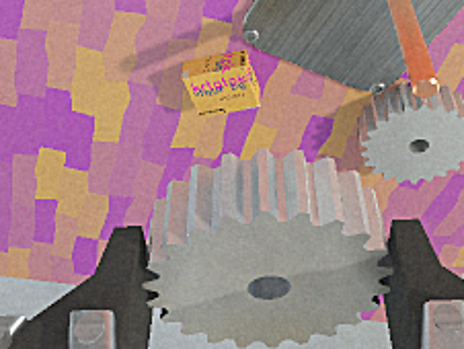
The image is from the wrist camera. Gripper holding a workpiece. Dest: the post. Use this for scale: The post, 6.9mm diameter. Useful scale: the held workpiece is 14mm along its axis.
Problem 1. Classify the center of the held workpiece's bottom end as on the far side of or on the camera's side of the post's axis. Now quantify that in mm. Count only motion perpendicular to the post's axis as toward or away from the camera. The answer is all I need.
10.4 mm to the camera's side
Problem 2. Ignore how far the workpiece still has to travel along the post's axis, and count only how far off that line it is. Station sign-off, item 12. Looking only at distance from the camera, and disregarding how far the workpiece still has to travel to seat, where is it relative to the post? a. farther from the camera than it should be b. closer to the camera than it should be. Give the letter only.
b
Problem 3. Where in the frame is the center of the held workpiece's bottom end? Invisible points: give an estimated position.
(266, 225)
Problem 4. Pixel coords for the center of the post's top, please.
(426, 90)
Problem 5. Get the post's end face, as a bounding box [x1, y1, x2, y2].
[415, 82, 437, 98]
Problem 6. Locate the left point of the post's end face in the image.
(415, 91)
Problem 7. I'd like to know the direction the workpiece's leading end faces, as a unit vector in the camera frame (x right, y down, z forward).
[-0.05, -0.61, 0.79]
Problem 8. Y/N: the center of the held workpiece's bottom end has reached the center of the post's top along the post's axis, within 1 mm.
no
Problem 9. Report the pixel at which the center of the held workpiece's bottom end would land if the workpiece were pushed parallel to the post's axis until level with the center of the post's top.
(263, 85)
